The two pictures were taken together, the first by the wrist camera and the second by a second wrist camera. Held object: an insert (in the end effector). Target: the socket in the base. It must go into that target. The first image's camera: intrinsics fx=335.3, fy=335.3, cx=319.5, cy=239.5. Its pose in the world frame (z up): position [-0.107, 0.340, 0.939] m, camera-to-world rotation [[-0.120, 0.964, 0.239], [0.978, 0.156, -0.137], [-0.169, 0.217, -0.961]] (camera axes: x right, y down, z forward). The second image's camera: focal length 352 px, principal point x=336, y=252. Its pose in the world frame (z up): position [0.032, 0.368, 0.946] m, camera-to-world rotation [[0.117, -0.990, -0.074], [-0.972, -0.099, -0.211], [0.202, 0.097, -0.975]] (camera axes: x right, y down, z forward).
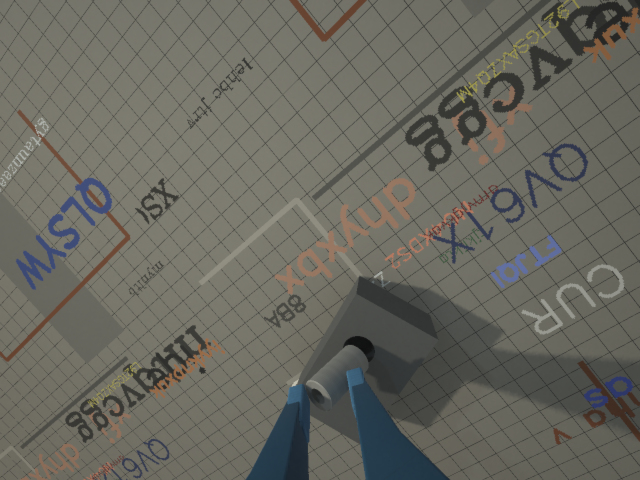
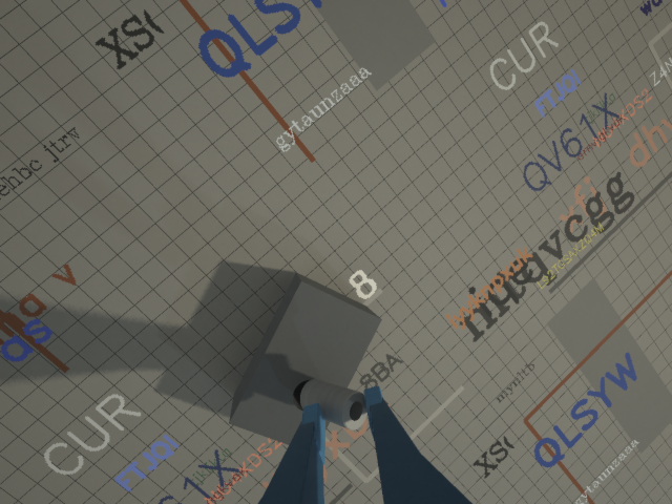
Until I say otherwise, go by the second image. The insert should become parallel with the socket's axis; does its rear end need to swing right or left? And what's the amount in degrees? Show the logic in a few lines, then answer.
Tip at x=313, y=395
20 mm back along its center line: x=350, y=408
If it were straight, that would be at x=321, y=426
The difference has a component of 32.5 px right
At about 3.09 px/mm, that's 32.5 / 3.09 = 10.5 mm
Its rear end leans asin(10.5 / 20) = 32° that way, so its tip points left
Answer: Left, 32°
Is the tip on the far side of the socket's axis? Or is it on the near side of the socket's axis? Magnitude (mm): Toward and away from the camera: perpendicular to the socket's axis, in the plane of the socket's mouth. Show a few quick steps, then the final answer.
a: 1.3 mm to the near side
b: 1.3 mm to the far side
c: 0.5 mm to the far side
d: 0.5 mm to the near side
The second image: tip at x=313, y=395, socket at x=309, y=395
The first image: tip at x=355, y=358, socket at x=358, y=350
Let g be the gap along the axis, d the offset away from the second image's camera, and s the offset to the right in the second image
s ≈ 1.3 mm
In the second image it looks 0.4 mm out along the axis: 0.48 g + 0.88 d - 0.01 s = 0.4
In the first image it looks 3.1 mm out along the axis: 0.51 g - 0.82 d + 0.26 s = 3.1
Solving: g = 3.3 mm, d = -1.3 mm
Answer: a
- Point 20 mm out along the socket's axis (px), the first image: x=355, y=381
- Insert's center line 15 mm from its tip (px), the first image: x=332, y=382
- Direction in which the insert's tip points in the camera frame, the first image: [0.64, -0.32, 0.70]
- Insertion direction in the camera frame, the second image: [-0.20, -0.10, 0.97]
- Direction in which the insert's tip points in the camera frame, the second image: [-0.66, 0.08, 0.74]
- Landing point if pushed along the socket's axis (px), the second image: x=311, y=391
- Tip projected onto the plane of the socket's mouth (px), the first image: x=356, y=354
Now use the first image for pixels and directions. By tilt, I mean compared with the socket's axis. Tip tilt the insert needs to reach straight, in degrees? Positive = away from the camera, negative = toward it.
+13°
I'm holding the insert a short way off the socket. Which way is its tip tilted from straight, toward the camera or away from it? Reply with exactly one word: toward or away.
toward
